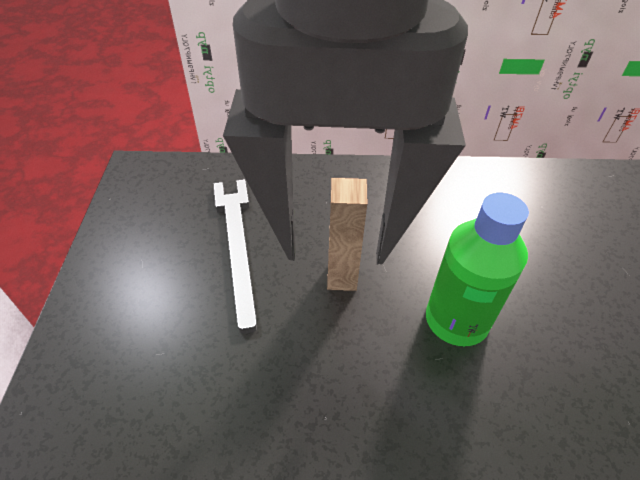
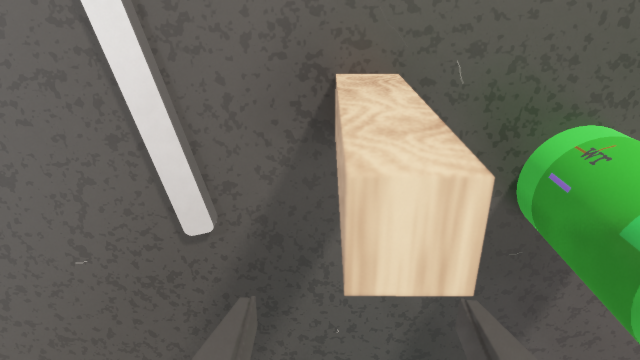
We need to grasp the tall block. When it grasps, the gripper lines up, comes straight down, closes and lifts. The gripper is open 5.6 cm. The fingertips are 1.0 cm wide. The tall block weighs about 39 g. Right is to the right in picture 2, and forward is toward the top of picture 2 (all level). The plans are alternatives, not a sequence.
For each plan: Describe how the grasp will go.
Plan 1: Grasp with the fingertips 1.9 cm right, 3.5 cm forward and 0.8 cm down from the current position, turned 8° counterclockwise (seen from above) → It's held firmly, and lifts cleanly.
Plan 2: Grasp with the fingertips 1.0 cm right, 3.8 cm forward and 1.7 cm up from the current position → It's held firmly, and lifts cleanly.
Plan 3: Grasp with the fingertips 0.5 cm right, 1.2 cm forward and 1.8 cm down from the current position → The fingers miss it, and close on air.
